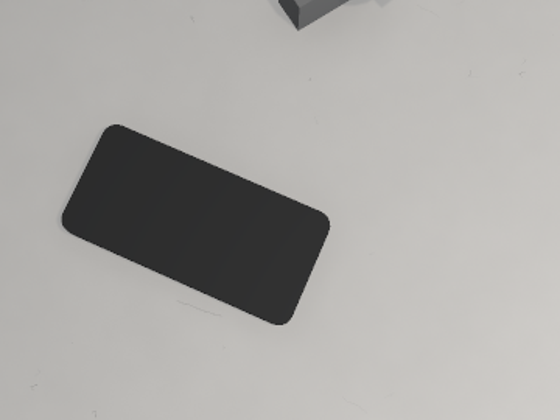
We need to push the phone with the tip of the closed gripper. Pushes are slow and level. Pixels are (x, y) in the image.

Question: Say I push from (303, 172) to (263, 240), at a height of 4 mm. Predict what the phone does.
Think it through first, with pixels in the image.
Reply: In the image, it goes mostly down.
The center of mass is at (196, 223).
The push's line passes right of the center of mass.
Pushing down, right of the center of mass, turns it clockwise.
Answer: It slides, and turns clockwise by about 20° (seen from above).
